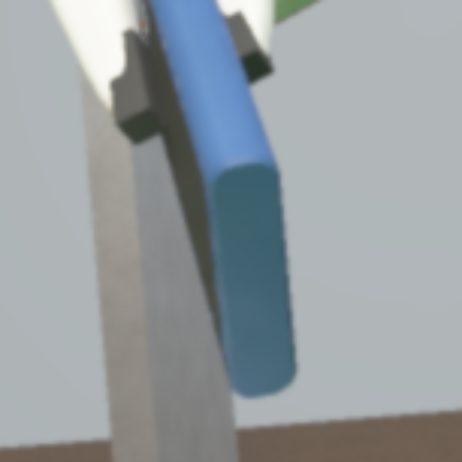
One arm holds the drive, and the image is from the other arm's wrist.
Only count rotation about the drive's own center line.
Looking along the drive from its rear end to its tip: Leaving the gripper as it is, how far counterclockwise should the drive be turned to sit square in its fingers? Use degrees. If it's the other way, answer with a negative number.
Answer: -25.3
